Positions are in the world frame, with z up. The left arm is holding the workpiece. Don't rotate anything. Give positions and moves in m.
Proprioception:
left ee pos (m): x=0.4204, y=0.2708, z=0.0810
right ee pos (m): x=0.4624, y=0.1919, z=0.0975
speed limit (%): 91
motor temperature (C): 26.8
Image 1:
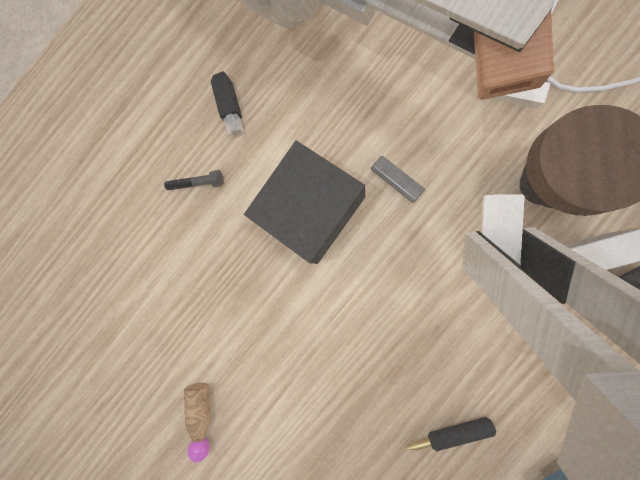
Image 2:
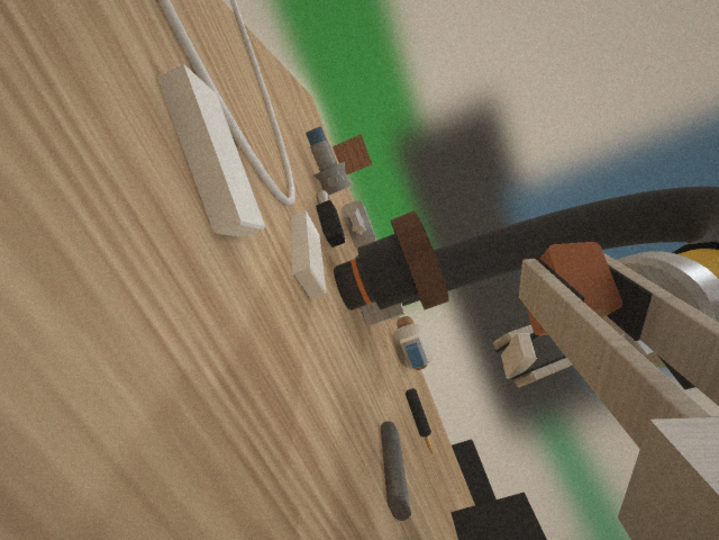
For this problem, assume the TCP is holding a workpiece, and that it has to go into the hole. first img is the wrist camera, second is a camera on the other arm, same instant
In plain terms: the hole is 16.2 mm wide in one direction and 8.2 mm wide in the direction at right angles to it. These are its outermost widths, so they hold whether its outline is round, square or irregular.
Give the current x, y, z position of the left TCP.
x=0.4204, y=0.2708, z=0.0810

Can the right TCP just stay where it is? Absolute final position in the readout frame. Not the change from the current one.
x=0.4624, y=0.1919, z=0.0975
